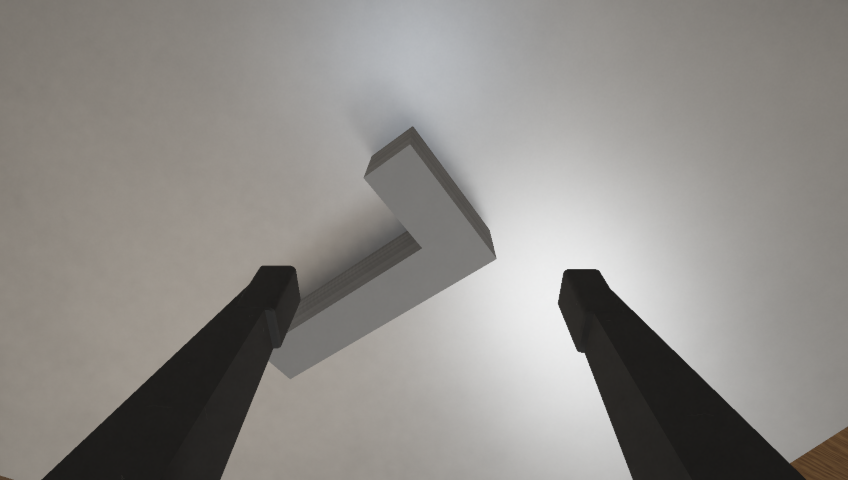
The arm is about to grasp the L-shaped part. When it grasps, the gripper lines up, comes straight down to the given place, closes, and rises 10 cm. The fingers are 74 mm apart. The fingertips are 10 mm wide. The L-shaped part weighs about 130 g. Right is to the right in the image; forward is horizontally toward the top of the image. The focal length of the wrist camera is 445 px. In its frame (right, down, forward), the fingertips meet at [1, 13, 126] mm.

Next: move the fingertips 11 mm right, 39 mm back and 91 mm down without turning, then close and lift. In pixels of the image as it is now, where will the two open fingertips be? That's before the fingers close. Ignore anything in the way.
[378, 246] and [524, 248]

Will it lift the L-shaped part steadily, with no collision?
Yes.
